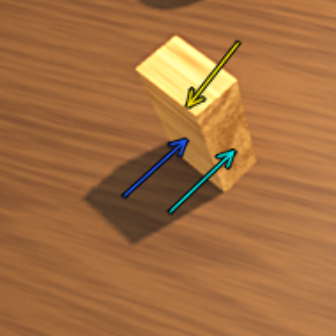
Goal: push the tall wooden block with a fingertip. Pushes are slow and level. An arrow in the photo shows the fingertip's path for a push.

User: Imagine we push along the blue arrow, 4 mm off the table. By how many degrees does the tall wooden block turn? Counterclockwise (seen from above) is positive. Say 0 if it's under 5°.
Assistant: -25
